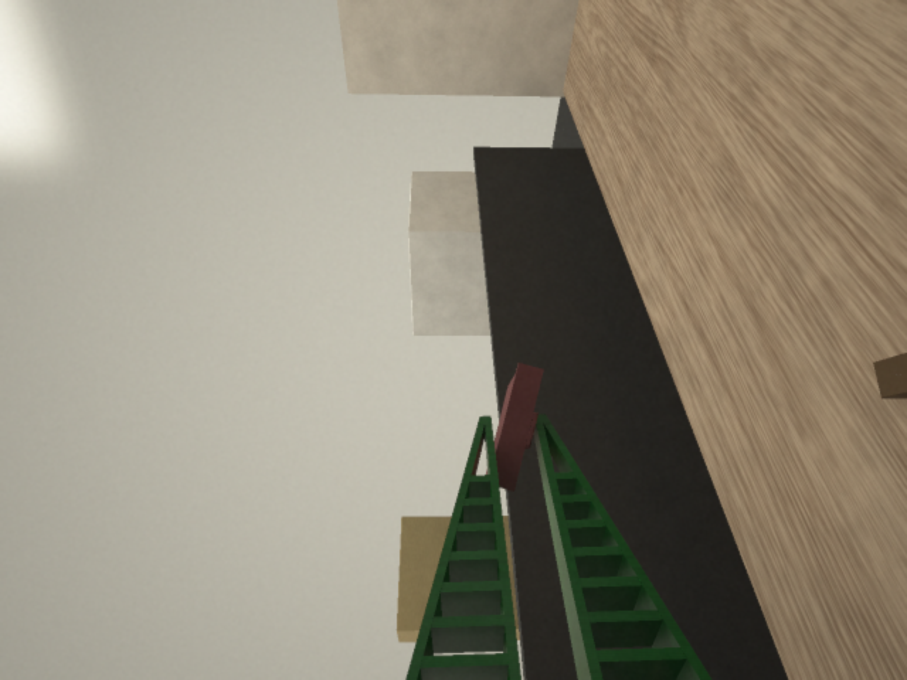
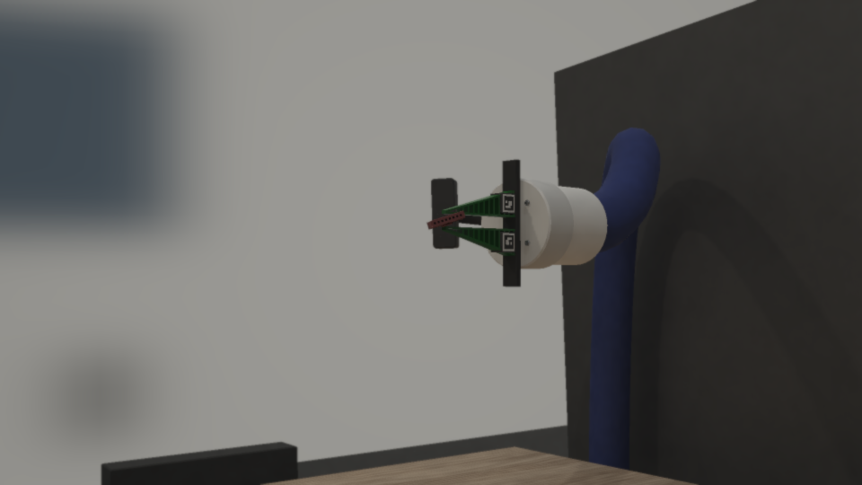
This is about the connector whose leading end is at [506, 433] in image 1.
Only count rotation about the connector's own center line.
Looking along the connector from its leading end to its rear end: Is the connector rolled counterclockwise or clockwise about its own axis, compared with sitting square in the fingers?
Counterclockwise
